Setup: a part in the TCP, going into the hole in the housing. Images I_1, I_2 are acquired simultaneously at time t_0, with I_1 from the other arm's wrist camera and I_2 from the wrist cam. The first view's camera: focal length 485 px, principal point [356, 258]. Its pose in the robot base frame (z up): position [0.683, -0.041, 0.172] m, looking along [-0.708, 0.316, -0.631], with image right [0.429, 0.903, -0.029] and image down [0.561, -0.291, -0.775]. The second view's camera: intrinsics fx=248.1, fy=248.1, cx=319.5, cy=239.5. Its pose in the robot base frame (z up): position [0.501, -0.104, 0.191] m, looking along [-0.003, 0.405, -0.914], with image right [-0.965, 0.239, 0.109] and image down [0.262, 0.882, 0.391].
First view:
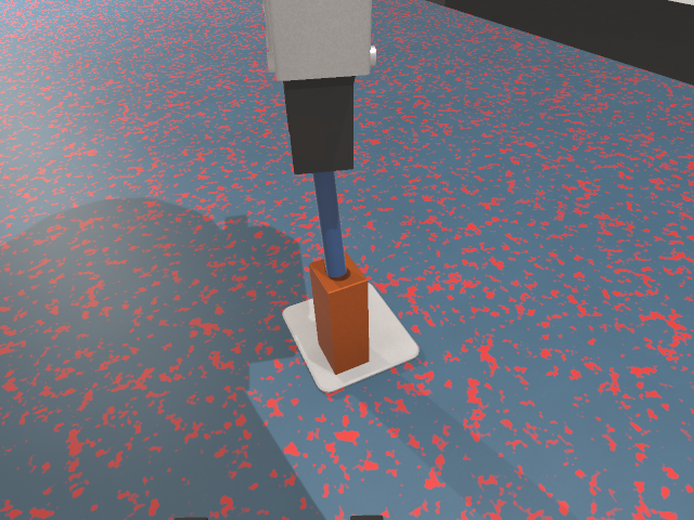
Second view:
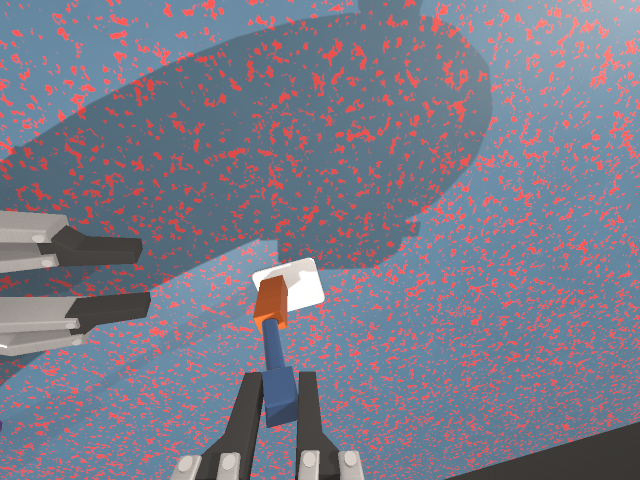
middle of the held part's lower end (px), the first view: [336, 269]
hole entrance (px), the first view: [337, 271]
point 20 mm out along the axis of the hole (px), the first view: [334, 228]
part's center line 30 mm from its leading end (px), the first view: [326, 197]
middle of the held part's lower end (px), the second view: [269, 323]
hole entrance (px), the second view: [270, 323]
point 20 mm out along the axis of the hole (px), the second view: [267, 345]
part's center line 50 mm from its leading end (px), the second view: [278, 386]
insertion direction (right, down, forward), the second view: [-0.11, -0.39, 0.91]
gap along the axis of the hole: 1.1 mm
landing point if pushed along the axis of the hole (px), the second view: [269, 322]
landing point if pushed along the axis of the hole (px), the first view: [336, 271]

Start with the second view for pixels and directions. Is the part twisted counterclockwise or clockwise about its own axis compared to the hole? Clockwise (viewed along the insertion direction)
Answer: clockwise

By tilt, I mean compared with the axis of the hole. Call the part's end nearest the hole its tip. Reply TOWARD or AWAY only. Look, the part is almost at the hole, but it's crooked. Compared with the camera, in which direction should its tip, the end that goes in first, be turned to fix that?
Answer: TOWARD

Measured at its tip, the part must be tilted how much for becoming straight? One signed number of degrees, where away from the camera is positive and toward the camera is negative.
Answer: -3°

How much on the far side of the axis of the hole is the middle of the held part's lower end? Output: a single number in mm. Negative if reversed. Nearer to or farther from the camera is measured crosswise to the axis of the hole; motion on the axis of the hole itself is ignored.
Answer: -0.5

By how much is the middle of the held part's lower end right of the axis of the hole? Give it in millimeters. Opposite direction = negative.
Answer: -0.5

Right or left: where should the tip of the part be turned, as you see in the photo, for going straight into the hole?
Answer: right

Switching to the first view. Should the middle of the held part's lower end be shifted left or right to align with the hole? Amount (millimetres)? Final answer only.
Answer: right, 0.5 mm
